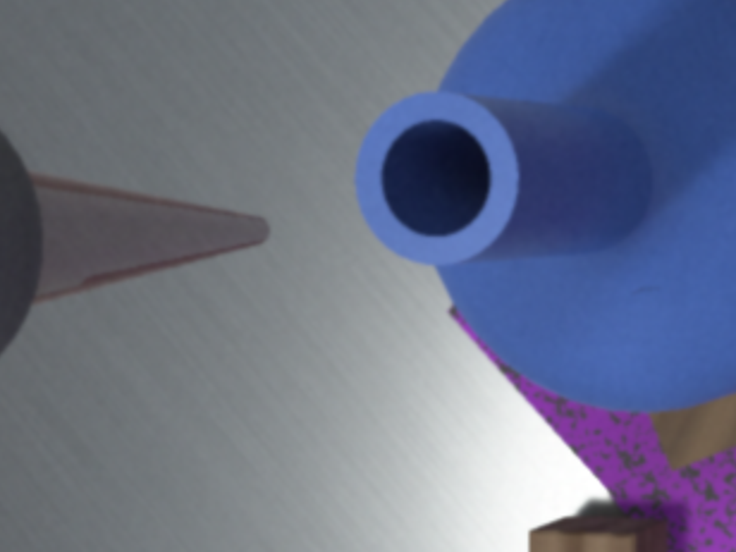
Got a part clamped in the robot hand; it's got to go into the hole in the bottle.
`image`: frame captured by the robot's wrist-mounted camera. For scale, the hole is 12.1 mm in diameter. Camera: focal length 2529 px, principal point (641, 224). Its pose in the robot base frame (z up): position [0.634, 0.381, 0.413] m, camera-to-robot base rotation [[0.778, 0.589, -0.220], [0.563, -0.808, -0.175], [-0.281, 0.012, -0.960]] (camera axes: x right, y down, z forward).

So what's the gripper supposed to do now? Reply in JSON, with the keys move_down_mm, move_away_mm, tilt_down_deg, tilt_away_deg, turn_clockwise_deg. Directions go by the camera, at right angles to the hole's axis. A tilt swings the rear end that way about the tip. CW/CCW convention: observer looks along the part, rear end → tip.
{"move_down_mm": -4.5, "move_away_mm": 8.1, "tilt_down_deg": 0, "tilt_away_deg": 0, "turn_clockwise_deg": 0}

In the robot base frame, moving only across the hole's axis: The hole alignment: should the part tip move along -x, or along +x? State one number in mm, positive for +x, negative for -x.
-9.2

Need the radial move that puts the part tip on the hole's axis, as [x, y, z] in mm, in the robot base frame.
[-9.2, -1.1, 0.0]

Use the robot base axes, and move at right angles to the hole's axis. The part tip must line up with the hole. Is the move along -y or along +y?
-y

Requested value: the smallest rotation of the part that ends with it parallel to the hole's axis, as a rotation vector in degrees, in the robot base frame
[0, 0, 0]
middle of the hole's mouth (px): (435, 178)
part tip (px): (256, 230)
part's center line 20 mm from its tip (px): (137, 234)
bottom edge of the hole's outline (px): (436, 237)
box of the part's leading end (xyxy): [243, 216, 269, 244]
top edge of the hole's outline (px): (435, 119)
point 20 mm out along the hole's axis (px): (360, 177)
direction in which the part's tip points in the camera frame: [0.28, -0.01, 0.96]
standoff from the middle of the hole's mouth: 60.7 mm
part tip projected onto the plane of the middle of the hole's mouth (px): (510, 222)
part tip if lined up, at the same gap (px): (163, 174)
